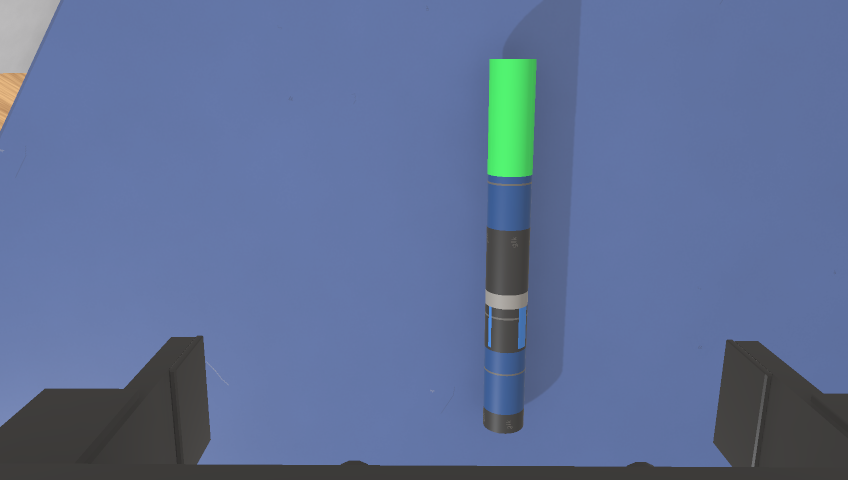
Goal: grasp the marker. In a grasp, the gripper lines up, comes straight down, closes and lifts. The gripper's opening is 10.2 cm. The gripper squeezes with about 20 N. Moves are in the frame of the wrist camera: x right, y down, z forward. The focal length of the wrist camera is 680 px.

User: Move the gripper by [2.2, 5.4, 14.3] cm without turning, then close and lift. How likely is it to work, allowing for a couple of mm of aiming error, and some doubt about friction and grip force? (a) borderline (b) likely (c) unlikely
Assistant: c

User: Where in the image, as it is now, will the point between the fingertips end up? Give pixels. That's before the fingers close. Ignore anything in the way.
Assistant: [496, 445]
